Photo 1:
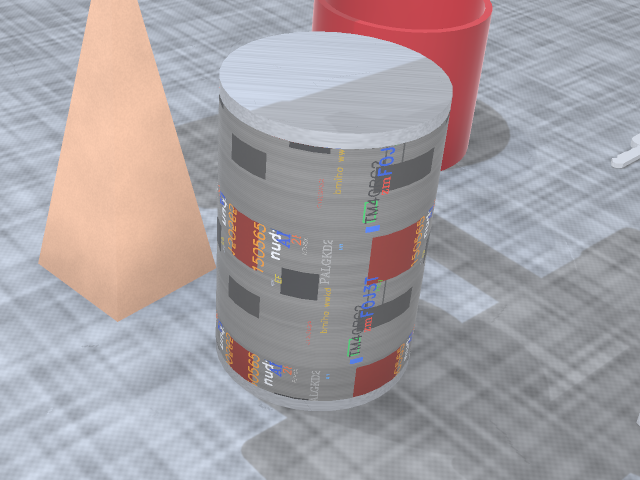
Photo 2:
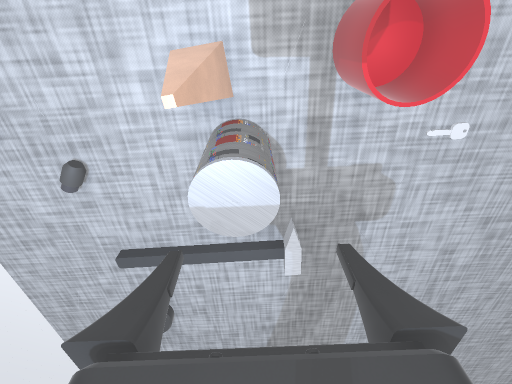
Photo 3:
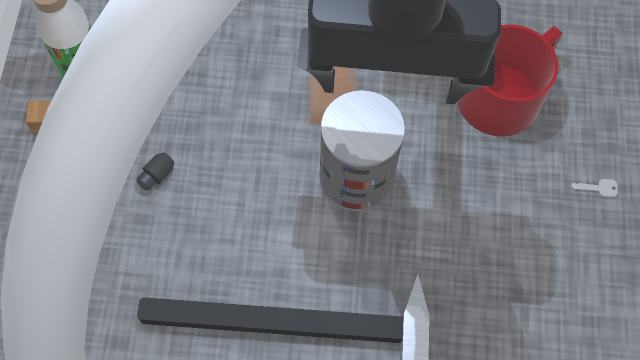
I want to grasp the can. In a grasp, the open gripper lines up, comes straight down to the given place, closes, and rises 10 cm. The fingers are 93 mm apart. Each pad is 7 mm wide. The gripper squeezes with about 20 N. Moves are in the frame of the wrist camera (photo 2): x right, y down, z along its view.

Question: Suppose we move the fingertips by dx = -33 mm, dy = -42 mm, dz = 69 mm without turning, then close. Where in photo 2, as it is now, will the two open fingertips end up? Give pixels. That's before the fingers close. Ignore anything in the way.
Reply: [168, 187] and [274, 182]

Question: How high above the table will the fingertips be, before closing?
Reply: 87 mm

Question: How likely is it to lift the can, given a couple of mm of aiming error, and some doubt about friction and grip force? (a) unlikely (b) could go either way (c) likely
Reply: a
